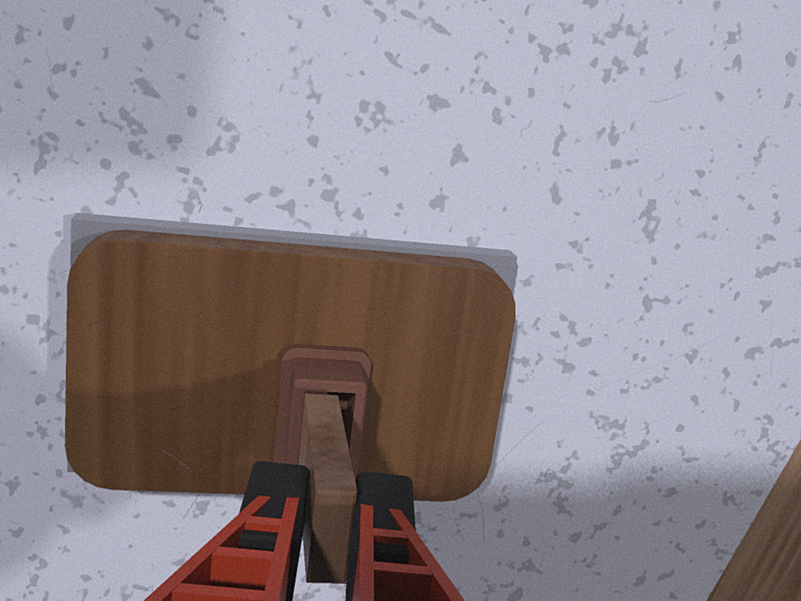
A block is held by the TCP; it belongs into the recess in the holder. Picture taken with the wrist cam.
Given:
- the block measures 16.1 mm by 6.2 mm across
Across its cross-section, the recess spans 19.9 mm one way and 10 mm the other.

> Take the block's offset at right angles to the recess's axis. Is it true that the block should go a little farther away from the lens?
Yes
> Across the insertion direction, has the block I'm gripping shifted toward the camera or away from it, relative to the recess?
It has shifted toward the camera.
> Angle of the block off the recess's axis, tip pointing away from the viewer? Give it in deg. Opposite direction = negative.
1
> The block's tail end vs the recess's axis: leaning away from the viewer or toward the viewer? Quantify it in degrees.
Toward, 1°
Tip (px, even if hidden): (317, 432)
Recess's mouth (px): (325, 438)
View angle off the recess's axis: 27°
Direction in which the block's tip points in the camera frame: [-0.14, -0.29, 0.94]
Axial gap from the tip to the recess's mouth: 3.8 mm
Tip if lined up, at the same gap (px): (326, 447)
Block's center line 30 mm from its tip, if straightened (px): (328, 514)
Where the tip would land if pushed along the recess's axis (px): (316, 423)
